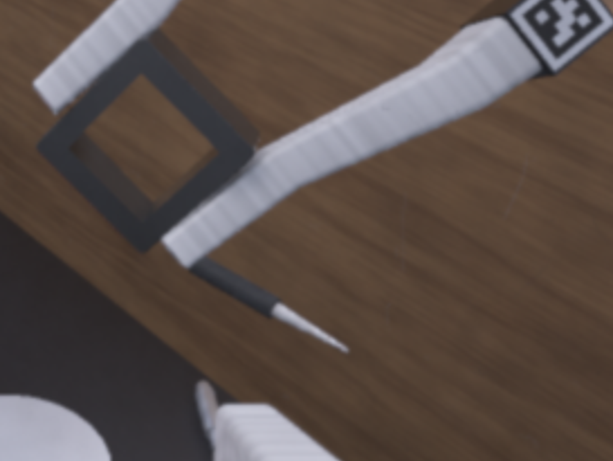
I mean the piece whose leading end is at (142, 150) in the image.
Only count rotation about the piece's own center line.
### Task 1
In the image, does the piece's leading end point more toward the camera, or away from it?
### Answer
toward

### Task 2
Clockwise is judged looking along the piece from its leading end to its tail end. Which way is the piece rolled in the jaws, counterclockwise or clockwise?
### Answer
counterclockwise

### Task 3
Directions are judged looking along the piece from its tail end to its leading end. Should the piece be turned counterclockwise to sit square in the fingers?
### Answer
yes
